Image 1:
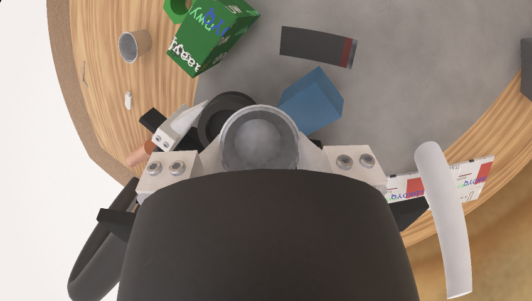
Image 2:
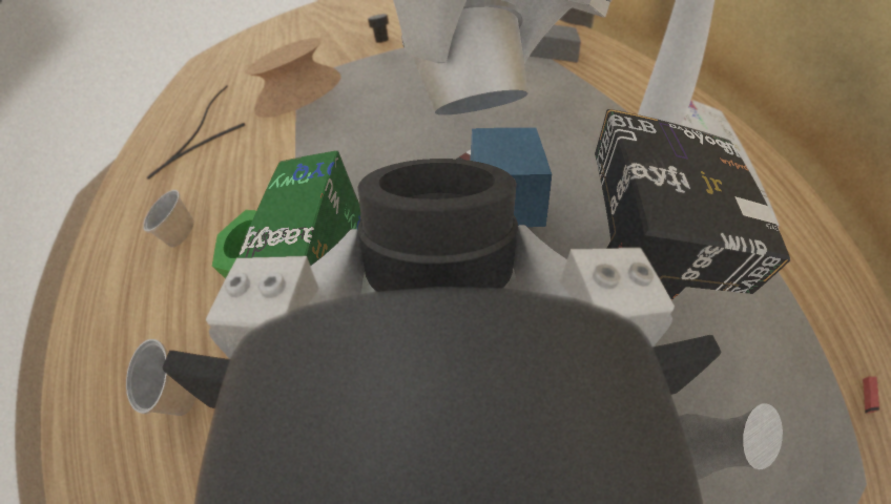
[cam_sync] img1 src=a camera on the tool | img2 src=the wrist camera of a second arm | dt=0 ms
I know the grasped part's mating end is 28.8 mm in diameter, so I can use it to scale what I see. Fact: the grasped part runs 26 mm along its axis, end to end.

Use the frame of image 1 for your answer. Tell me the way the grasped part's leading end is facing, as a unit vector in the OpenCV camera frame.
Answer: [-0.09, -0.15, 0.99]
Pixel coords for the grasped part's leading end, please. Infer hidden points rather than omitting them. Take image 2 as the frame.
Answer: (481, 103)
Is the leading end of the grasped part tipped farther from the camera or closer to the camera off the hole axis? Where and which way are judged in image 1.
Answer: farther
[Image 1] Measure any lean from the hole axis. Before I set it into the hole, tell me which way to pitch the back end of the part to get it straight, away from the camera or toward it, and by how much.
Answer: Away from the camera by 20°
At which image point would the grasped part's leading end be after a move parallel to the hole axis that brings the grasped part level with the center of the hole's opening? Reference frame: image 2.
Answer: (479, 163)
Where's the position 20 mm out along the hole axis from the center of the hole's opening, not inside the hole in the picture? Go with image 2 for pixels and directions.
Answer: (435, 105)
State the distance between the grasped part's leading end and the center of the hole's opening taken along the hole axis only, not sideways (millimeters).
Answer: 19.4 mm
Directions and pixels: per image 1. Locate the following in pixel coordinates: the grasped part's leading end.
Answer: (257, 142)
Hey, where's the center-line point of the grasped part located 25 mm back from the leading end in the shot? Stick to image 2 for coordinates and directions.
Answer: (462, 31)
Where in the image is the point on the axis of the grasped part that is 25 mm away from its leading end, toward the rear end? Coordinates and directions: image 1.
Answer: (260, 147)
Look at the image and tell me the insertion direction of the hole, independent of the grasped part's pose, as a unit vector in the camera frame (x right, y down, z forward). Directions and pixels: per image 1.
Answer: [-0.05, -0.48, 0.88]
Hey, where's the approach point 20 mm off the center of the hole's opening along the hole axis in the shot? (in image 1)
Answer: (223, 145)
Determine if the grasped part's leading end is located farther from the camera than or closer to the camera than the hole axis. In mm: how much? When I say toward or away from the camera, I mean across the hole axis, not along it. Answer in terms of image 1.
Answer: closer, 5.6 mm
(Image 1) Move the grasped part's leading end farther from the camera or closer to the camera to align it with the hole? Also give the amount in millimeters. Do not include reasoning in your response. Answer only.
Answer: farther, 5.6 mm
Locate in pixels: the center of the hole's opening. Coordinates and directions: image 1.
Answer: (227, 132)
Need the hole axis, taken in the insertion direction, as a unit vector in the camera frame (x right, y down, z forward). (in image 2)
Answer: [0.01, 0.85, 0.53]
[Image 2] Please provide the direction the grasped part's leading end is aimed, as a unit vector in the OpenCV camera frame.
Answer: [0.22, 0.94, 0.27]
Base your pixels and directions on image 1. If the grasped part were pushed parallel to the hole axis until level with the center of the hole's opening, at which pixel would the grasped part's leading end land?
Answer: (257, 129)
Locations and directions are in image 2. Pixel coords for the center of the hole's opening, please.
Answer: (436, 177)
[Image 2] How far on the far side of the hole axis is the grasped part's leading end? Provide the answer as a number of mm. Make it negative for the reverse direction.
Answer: +15.9
